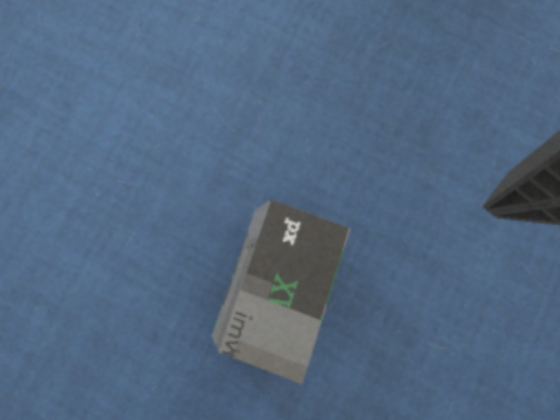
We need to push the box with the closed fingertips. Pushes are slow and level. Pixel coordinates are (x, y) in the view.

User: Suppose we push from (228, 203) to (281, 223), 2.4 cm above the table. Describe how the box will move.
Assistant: It slides, and turns clockwise by about 25° (seen from above).
